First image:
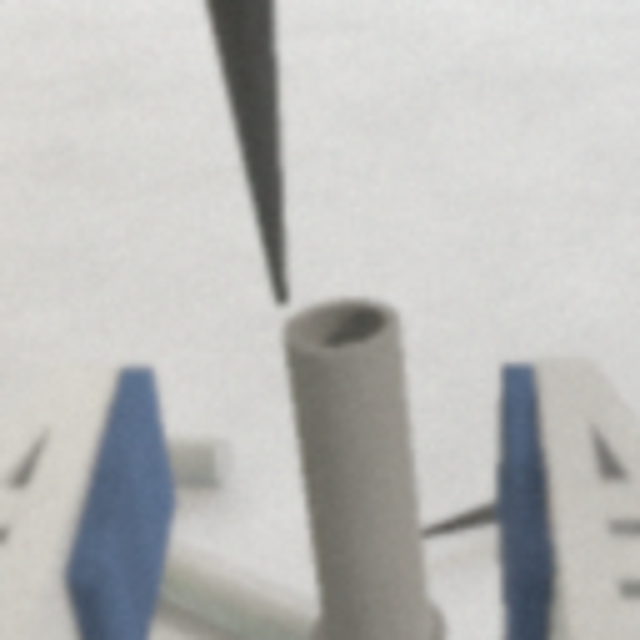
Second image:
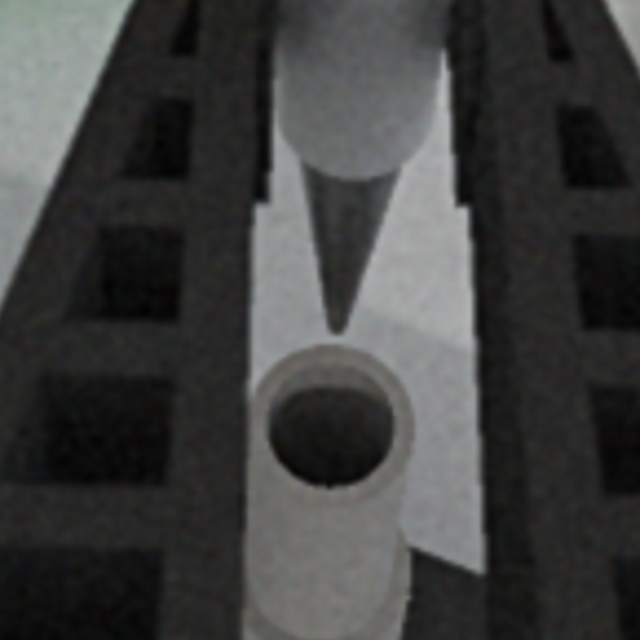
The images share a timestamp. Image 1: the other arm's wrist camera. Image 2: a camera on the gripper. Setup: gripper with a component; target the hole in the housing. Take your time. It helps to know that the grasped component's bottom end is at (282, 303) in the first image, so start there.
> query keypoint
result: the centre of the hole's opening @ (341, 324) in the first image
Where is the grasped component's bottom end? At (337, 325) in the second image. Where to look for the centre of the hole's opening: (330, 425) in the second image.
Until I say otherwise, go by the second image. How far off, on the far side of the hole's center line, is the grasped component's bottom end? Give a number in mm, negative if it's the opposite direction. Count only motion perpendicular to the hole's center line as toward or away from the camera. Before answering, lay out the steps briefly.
The second image: lower end at (337, 325), hole at (330, 425)
The first image: lower end at (282, 303), hole at (341, 324)
Let g be the gap along the axis, d the offset away from the second image's camera, and s the offset to the right in the second image
s ≈ -0.1 mm
In the second image it looks 8.4 mm out along the axis: 0.31 g + 0.95 d = 8.4
In the first image it looks 3.5 mm out along the axis: 0.89 g + 0.27 d + 0.37 s = 3.5
Solving: g = 1.4 mm, d = 8.4 mm
=> 8.4
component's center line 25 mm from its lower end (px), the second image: (346, 213)
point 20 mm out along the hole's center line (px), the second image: (337, 345)
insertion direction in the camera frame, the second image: [-0.02, 0.50, 0.87]
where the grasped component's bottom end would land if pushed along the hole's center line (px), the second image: (336, 331)
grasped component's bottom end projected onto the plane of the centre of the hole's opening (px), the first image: (283, 314)

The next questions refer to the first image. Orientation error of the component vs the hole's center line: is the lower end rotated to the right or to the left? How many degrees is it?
0°
